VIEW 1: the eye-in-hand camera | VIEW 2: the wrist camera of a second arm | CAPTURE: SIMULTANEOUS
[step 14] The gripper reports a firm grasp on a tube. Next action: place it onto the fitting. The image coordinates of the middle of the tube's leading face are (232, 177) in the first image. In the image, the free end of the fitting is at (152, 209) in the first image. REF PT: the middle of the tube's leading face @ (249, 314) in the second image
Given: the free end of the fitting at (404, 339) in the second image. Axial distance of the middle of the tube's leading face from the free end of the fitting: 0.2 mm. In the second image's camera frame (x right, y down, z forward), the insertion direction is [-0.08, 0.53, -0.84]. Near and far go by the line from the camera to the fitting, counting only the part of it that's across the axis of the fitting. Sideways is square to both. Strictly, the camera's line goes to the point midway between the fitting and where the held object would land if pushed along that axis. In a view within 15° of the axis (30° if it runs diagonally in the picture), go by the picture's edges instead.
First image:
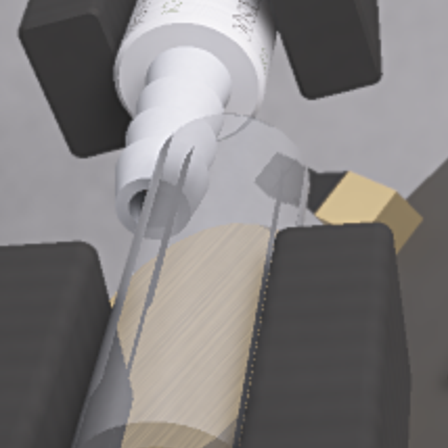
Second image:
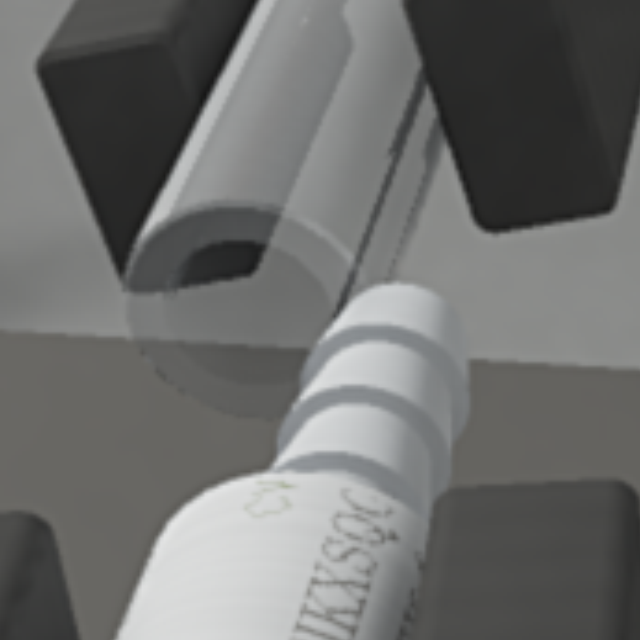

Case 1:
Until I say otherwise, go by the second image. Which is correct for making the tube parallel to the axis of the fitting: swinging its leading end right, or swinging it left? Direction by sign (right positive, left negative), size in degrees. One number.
0

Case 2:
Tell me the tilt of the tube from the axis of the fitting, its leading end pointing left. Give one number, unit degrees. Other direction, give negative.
0
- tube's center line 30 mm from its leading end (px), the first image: (184, 394)
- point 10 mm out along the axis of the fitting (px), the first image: (134, 273)
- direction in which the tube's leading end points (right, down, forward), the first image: [-0.02, -0.54, 0.84]
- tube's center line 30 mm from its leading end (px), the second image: (356, 61)
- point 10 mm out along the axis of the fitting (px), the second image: (435, 244)
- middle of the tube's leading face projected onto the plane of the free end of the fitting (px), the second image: (248, 316)
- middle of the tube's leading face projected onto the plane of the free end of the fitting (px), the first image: (233, 176)
